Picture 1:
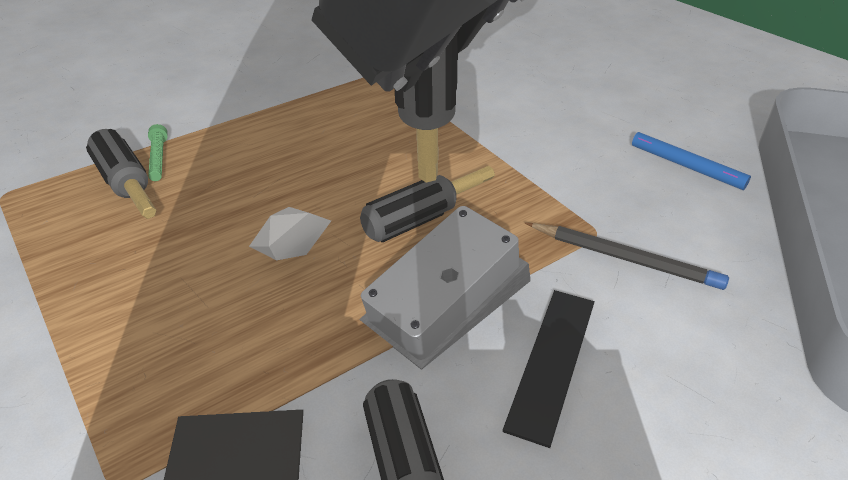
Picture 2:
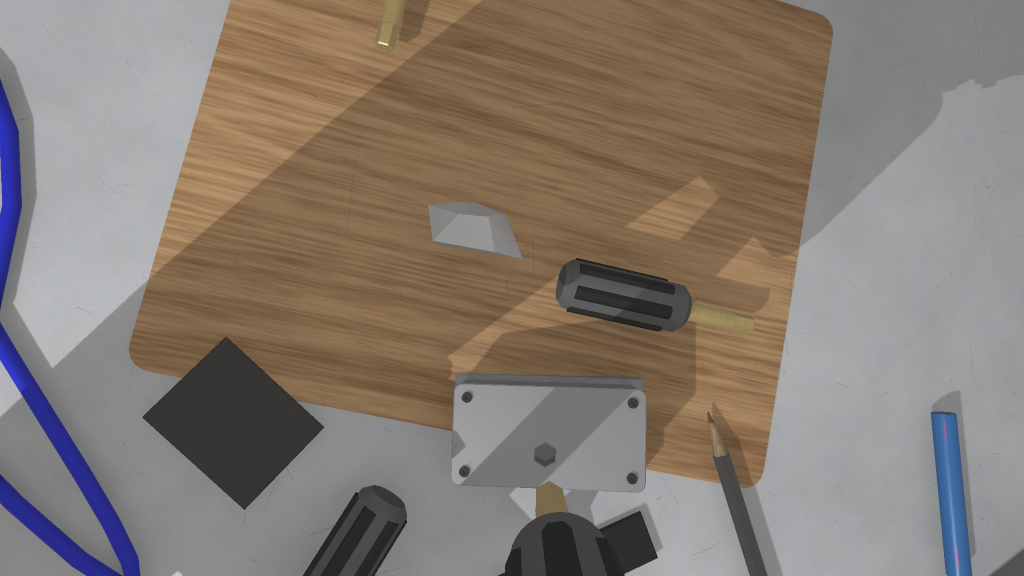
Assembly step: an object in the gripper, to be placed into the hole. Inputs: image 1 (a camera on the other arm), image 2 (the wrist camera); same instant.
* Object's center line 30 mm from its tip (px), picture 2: (557, 547)
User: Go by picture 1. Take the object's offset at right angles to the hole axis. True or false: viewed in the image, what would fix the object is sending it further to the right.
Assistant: True
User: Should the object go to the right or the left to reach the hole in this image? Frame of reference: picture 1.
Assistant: The right
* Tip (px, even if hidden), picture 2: (549, 495)
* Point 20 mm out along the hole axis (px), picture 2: (546, 467)
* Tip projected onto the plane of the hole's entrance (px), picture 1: (444, 272)
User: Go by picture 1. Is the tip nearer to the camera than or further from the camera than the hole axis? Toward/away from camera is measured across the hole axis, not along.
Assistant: Further
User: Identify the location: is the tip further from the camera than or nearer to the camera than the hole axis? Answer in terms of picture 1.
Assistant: Further
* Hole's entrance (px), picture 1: (449, 274)
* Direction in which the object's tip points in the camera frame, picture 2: [0.00, -0.02, 1.00]
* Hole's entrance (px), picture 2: (545, 455)
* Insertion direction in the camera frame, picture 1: [0.13, 0.65, 0.75]
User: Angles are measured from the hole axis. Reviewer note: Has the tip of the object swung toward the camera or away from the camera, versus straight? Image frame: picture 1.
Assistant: The tip has swung 3° away from the camera.
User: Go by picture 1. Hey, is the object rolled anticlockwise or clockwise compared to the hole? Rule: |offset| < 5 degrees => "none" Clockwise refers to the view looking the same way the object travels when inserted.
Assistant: none
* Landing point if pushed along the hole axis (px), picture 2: (544, 447)
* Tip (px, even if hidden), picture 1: (428, 176)
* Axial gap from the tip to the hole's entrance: 66 mm
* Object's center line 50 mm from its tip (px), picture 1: (426, 81)
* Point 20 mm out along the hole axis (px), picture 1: (445, 248)
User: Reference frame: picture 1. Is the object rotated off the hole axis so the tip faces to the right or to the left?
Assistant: Left
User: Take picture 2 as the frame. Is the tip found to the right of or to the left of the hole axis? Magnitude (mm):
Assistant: 0 mm
